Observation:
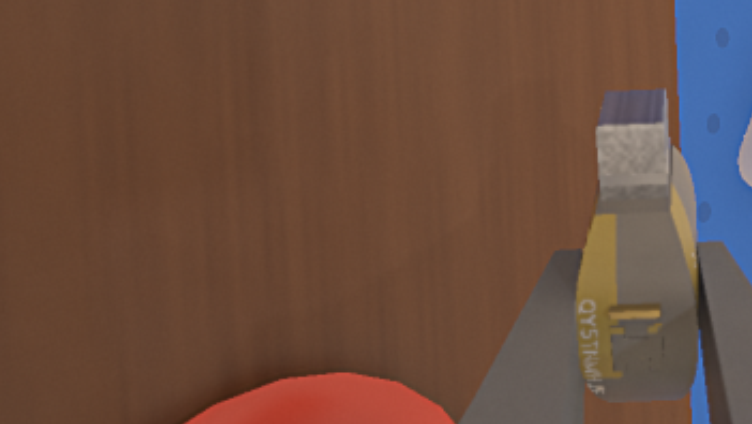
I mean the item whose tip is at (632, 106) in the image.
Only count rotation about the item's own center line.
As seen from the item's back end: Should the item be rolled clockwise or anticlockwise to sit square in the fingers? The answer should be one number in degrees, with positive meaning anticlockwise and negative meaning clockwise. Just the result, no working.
-4

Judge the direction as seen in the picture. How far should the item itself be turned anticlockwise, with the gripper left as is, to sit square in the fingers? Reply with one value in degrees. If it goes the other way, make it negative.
4

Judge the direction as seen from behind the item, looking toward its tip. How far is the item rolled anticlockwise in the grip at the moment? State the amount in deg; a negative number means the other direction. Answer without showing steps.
4
